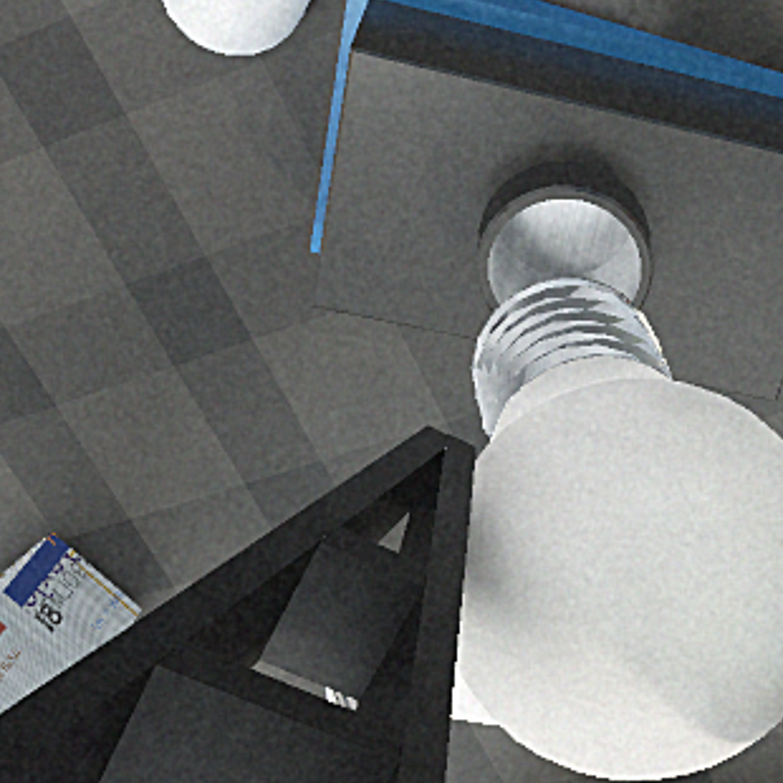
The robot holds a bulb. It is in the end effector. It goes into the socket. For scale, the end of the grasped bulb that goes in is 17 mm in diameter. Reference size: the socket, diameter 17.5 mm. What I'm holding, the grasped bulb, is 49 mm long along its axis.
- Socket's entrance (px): [564, 270]
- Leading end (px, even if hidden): [563, 358]
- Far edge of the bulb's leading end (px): [564, 432]
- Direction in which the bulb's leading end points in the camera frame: [-0.20, -0.52, 0.83]
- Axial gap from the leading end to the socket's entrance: 36.0 mm
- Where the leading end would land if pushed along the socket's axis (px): [562, 202]
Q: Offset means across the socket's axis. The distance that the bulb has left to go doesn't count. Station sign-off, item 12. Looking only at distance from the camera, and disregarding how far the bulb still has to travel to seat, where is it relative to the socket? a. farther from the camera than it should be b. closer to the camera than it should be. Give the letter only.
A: b
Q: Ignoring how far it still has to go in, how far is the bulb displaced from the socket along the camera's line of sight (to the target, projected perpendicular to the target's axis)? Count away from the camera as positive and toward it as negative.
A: -8.3 mm
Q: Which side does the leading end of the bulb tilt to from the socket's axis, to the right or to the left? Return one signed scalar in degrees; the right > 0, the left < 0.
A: -9
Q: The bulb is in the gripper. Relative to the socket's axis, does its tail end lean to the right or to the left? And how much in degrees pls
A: Right, 9 degrees
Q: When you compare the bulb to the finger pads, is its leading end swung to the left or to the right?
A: Left
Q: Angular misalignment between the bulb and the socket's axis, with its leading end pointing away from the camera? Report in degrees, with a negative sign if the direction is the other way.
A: 2
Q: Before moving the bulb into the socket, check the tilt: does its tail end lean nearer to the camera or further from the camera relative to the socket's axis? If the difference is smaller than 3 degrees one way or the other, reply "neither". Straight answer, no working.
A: neither
